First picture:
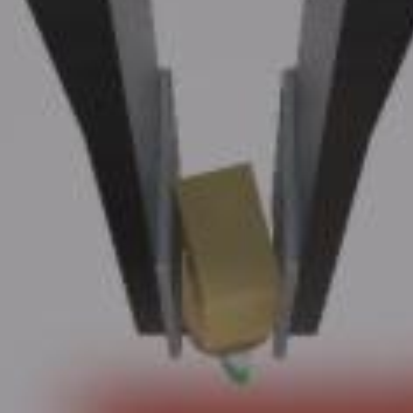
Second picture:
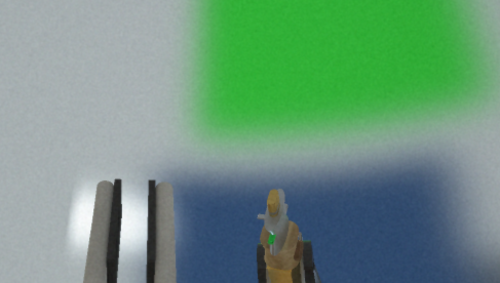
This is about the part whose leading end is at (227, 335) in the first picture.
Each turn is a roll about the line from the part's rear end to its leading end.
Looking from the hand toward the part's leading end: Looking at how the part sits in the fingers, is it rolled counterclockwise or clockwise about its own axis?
Counterclockwise
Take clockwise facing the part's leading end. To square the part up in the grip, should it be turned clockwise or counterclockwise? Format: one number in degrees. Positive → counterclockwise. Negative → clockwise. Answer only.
14
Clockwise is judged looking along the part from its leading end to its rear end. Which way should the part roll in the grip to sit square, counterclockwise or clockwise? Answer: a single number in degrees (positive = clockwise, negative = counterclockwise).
-14
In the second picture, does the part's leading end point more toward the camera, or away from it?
Toward
